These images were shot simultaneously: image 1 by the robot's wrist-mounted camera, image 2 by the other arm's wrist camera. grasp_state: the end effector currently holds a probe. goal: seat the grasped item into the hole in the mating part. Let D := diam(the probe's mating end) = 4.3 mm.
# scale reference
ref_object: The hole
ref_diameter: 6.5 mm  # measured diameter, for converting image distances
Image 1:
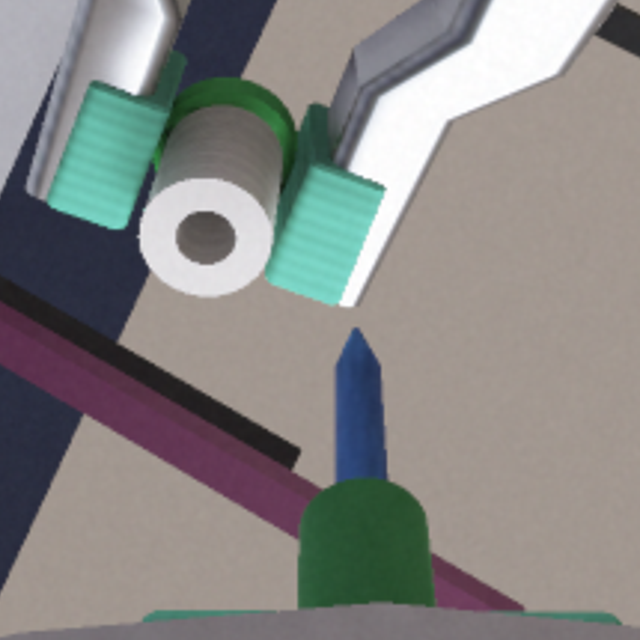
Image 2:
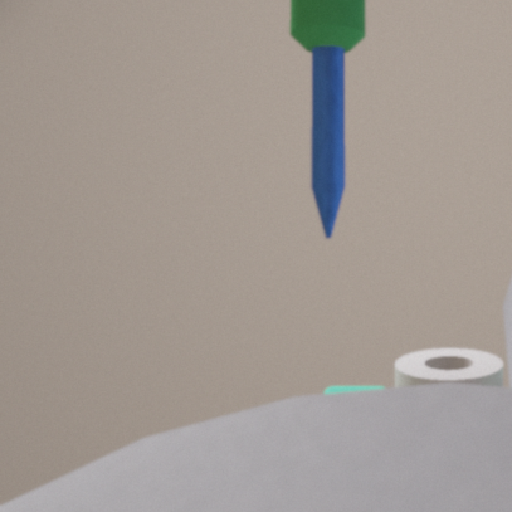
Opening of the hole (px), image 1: [205, 237]
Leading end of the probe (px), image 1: [356, 329]
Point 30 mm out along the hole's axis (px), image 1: [163, 418]
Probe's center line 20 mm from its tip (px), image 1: [361, 473]
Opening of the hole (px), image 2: [449, 362]
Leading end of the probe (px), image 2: [328, 238]
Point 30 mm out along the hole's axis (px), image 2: [448, 134]
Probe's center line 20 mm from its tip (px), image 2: [328, 82]
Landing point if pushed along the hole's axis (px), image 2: [323, 376]
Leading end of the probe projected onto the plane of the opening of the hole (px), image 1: [358, 240]
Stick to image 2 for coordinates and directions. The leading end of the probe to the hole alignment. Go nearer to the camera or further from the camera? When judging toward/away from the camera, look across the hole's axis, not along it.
Further
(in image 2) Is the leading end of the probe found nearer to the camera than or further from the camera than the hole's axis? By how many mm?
4.2 mm nearer
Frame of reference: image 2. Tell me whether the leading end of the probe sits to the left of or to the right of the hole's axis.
Left
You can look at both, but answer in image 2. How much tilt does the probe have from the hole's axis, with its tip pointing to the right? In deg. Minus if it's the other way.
2
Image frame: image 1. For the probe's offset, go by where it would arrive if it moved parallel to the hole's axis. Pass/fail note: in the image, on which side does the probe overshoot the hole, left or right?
Right
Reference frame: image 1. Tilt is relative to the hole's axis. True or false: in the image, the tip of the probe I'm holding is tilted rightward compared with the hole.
False
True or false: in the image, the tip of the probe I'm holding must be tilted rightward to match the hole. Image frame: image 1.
True
